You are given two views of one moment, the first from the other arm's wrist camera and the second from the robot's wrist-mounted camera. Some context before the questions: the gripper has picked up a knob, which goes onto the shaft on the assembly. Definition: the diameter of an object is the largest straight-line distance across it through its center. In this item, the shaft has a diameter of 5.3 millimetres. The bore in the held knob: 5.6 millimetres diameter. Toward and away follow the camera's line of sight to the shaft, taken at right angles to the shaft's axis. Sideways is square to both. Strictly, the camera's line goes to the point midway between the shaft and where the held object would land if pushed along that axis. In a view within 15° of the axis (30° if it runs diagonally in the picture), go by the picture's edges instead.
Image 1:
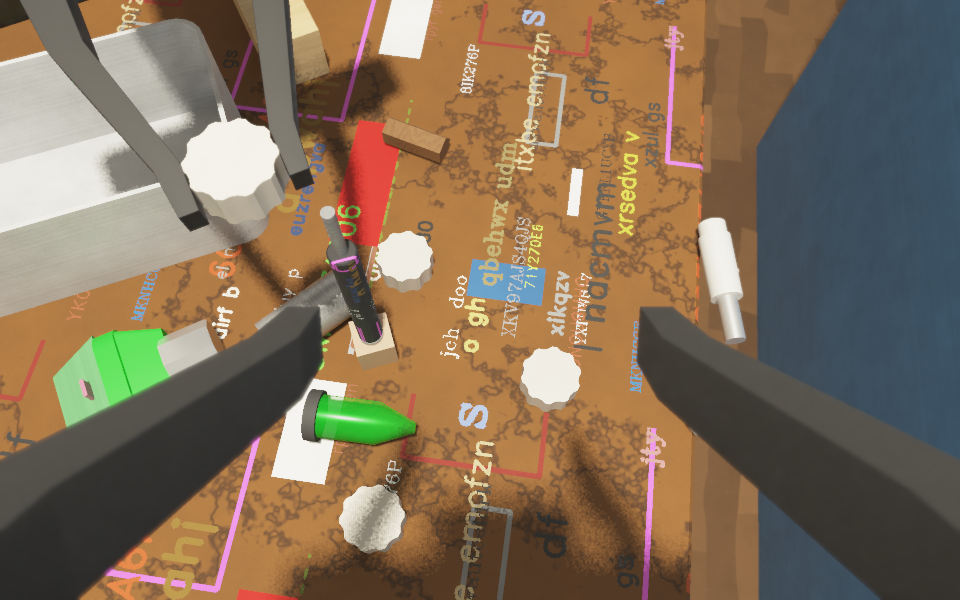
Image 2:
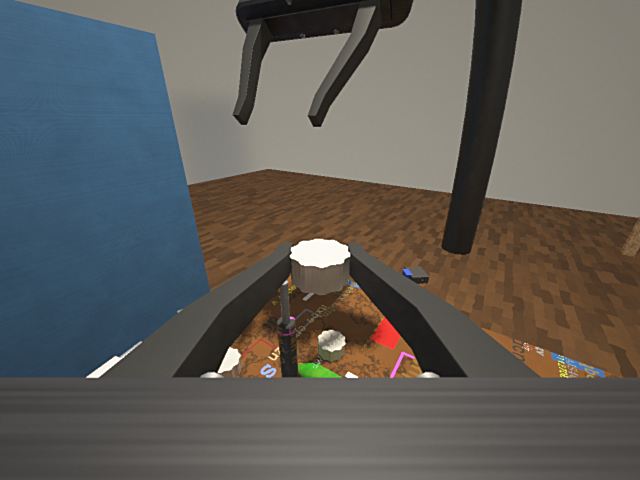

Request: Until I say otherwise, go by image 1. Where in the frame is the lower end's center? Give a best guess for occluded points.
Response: [244, 184]

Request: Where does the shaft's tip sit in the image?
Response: [327, 212]

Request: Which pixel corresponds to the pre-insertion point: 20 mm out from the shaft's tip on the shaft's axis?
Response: [316, 181]

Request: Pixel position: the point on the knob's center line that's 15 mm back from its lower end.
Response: [230, 159]

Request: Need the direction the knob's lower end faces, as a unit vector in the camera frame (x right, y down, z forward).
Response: [-0.01, 0.39, 0.92]

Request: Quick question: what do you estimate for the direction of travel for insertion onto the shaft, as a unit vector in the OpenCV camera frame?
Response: [-0.01, 0.39, 0.92]

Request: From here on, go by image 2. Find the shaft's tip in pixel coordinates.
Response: [283, 282]

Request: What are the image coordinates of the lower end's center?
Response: [320, 277]

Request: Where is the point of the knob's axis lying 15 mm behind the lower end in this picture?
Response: [320, 252]

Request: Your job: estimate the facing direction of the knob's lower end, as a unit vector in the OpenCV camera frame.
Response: [0.00, 0.91, 0.42]

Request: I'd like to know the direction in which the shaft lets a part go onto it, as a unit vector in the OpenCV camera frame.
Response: [0.00, 0.91, 0.42]

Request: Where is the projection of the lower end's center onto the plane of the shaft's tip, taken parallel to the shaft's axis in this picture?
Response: [320, 297]

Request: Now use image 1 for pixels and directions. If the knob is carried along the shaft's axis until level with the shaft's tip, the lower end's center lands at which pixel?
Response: [254, 203]

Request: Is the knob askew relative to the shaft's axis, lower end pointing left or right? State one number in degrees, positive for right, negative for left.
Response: 0.0

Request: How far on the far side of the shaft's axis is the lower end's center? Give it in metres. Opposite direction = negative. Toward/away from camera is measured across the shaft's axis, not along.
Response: 0.0146

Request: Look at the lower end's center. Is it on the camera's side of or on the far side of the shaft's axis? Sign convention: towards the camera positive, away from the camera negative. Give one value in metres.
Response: -0.0146

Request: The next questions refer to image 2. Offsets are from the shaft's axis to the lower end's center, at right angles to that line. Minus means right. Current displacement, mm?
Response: -20.7 mm

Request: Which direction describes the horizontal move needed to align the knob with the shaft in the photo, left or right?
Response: Left
